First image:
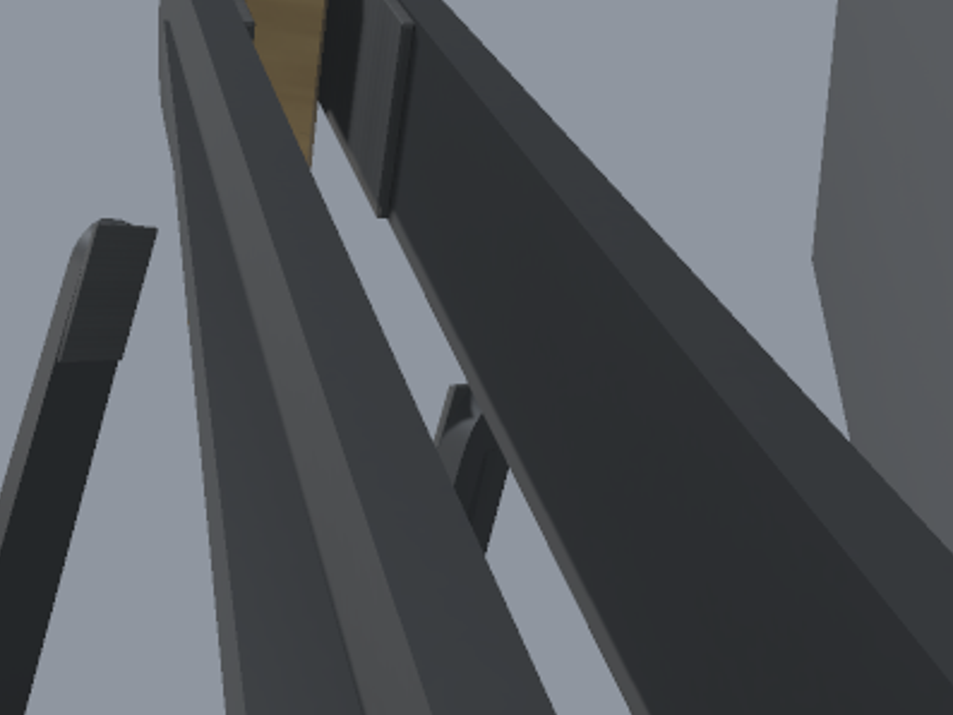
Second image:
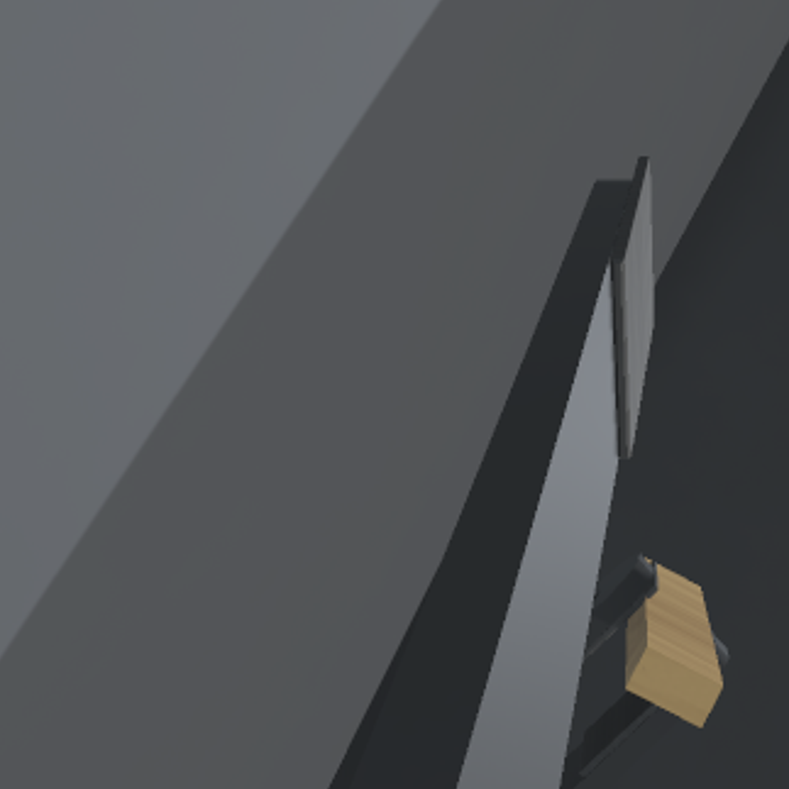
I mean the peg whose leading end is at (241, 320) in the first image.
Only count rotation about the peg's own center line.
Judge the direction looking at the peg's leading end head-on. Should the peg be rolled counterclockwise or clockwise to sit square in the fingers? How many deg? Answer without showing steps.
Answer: clockwise, 20 deg
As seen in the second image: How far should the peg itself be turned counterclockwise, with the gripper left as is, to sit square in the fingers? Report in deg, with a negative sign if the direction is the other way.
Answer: -20
